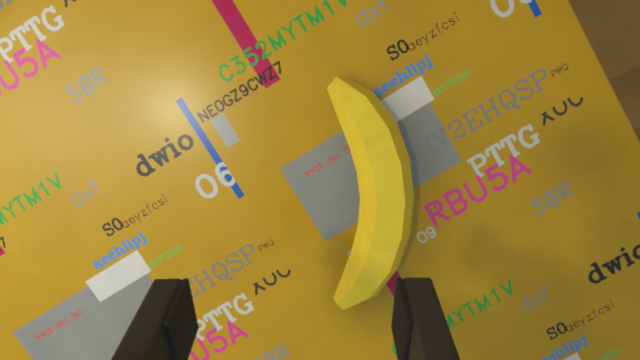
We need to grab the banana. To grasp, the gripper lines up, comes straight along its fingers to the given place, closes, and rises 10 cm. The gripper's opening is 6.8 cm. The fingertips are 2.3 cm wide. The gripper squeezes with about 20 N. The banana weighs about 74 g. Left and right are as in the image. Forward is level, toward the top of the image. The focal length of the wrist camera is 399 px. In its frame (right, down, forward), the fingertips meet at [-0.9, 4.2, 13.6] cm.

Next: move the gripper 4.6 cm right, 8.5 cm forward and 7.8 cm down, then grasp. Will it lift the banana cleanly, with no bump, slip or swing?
No.

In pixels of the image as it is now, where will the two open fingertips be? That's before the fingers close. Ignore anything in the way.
[325, 76] and [460, 75]

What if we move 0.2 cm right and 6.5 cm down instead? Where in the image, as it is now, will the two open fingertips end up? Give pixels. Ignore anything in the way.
[238, 246] and [373, 245]

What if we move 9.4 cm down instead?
[246, 231] and [364, 230]

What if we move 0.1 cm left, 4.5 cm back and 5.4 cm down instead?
[231, 342] and [370, 342]
